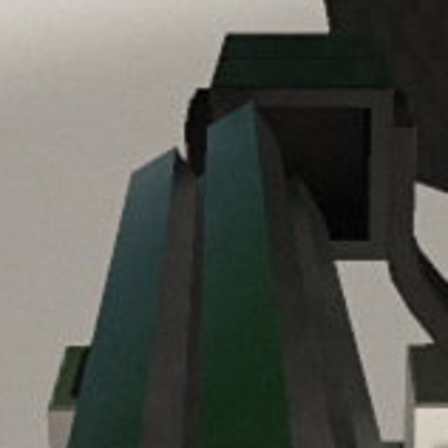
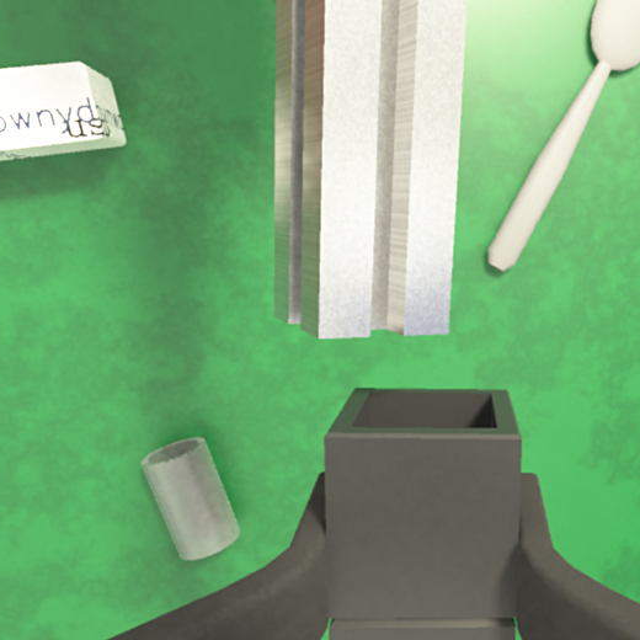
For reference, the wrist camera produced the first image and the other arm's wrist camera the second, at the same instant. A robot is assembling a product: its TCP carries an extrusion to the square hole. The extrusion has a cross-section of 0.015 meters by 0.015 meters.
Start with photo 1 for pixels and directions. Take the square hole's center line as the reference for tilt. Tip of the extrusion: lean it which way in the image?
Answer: Right
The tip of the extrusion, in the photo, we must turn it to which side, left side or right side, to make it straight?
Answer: right
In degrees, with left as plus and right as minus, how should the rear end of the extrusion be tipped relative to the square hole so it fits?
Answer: +3°
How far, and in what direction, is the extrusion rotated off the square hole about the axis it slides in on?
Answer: 31 degrees counterclockwise
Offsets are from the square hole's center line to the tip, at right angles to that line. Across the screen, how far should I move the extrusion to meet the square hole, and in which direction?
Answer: 8.0 mm to the right
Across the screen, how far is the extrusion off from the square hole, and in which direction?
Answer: 8.0 mm to the left
